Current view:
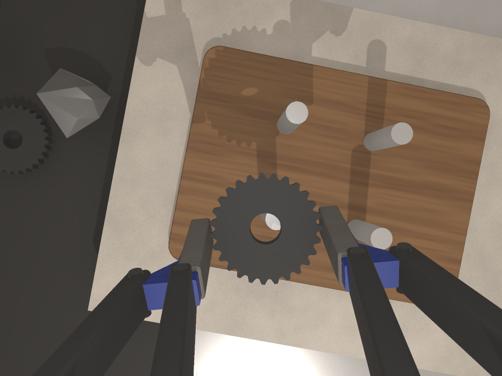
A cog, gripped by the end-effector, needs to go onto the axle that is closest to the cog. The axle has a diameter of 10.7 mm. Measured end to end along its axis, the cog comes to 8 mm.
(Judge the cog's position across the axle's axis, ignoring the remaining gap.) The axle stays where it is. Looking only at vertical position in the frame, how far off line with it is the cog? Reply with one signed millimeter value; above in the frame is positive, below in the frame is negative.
-2 mm
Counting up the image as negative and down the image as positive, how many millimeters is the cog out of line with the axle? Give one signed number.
+2 mm
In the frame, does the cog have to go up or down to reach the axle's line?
It has to go up in the frame.
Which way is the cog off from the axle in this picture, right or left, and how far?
Left, 7 mm
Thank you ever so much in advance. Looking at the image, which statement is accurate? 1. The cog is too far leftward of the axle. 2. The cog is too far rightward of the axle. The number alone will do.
1
